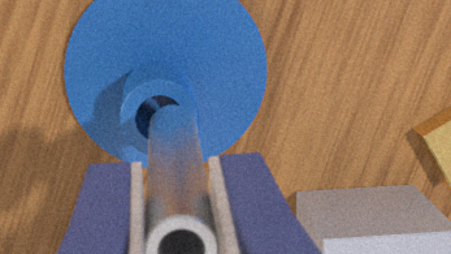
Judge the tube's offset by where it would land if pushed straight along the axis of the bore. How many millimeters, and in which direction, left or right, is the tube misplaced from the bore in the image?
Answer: 3.6 mm, right
